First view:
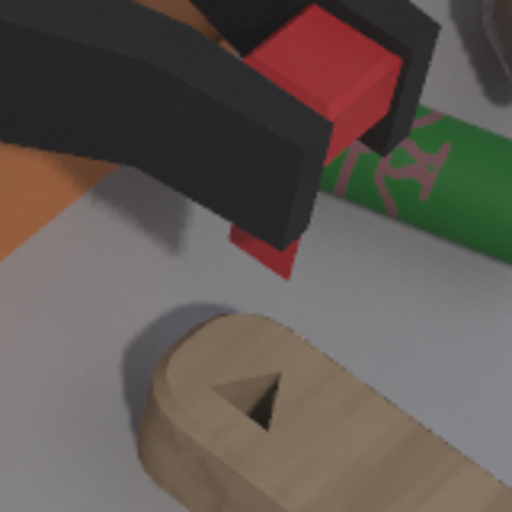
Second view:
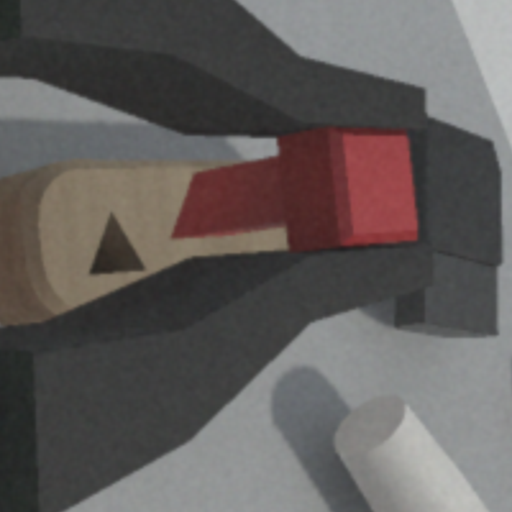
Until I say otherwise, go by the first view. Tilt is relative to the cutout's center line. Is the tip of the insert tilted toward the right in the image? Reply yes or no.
yes
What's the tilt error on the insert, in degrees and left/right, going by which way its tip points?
2° right
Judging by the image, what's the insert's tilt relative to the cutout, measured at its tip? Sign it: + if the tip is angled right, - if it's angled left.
2°
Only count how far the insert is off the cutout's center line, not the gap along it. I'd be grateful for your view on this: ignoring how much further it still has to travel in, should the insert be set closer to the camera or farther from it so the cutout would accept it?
closer
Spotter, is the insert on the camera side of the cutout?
No
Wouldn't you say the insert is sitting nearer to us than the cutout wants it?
No
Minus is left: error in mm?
-2.9 mm
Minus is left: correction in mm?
2.9 mm
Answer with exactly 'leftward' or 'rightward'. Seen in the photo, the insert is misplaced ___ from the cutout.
leftward
